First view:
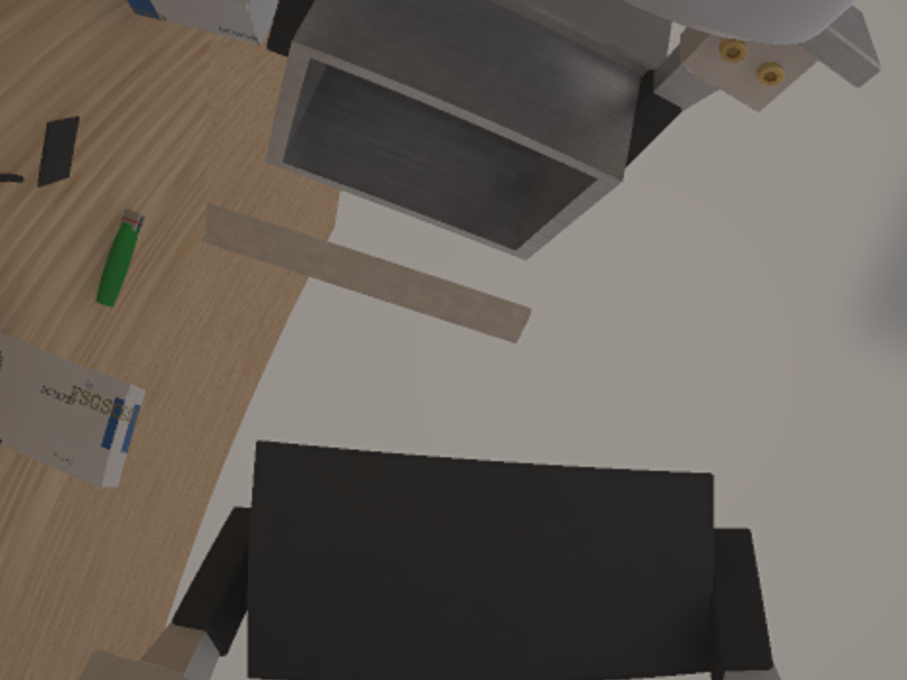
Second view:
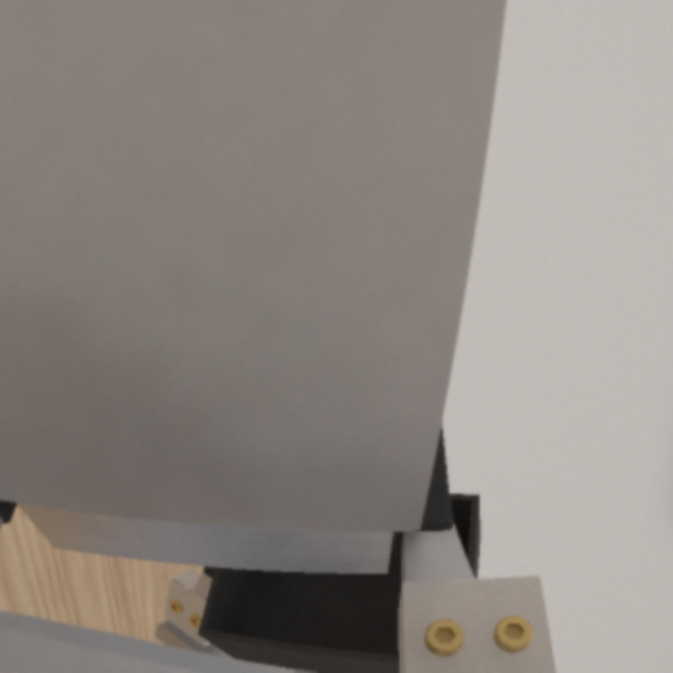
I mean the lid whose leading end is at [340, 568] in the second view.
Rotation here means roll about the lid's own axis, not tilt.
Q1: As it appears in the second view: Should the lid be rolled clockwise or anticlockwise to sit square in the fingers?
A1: clockwise

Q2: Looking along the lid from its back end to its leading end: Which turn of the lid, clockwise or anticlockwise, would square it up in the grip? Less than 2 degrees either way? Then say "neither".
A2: anticlockwise
